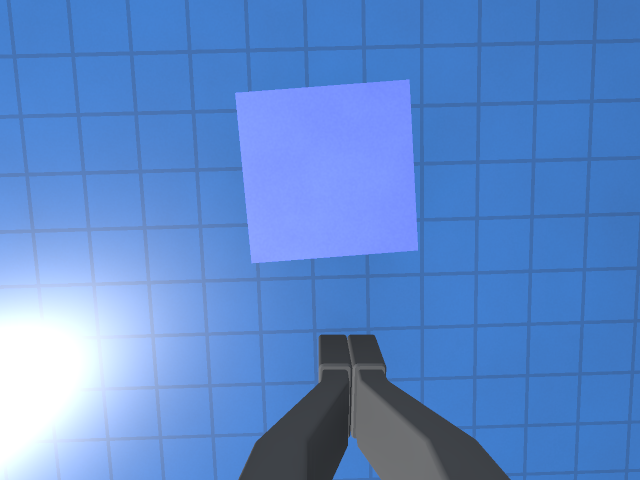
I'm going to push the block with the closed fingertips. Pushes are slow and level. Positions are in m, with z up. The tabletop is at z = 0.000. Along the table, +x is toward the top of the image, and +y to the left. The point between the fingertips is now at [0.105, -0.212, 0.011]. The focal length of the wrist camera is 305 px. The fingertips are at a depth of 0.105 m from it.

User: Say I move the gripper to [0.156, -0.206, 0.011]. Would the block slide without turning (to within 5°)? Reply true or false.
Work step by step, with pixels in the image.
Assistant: The push goes from [346, 367] to [329, 219].
In the image, it goes mostly up.
The center of mass is at [327, 178].
The push's line passes through the center of mass.
Pushing up, through the center of mass, slides it with almost no turn.
Answer: true

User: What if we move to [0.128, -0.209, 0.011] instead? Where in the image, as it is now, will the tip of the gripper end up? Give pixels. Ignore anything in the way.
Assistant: [338, 300]

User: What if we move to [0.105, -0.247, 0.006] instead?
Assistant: [440, 360]

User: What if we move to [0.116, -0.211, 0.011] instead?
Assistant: [341, 336]

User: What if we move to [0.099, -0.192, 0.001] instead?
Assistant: [290, 369]

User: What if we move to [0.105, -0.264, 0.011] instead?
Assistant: [494, 366]
